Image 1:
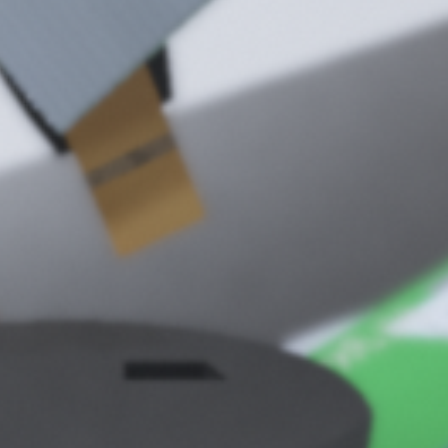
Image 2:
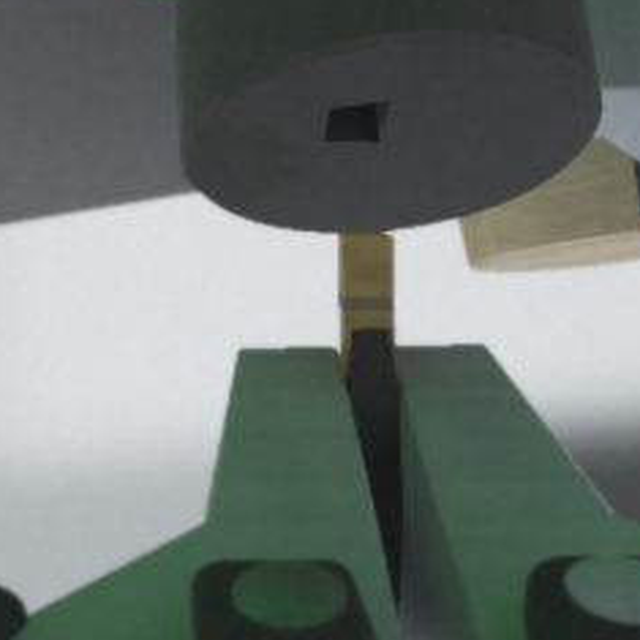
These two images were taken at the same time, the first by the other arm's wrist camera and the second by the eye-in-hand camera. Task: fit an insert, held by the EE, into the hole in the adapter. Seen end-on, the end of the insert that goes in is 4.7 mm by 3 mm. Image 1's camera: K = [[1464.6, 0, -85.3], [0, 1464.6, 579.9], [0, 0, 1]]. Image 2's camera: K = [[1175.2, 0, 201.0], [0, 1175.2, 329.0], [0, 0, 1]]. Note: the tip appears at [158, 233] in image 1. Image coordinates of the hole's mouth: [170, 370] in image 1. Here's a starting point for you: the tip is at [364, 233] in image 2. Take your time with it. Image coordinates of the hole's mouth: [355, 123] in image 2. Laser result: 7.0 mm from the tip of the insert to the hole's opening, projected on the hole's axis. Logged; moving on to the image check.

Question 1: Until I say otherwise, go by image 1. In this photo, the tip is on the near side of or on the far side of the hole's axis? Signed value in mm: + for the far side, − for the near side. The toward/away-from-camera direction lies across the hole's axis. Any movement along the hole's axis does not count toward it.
-0.2
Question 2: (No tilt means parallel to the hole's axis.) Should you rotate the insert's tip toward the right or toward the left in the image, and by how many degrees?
Toward the left, 26.0°
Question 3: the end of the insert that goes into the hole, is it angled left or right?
right
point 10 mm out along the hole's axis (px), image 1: [184, 172]
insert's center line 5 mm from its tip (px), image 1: [119, 140]
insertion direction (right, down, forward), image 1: [0.00, 0.91, 0.41]
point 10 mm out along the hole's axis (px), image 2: [370, 271]
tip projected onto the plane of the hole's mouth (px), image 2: [354, 132]
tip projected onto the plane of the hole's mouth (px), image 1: [149, 370]
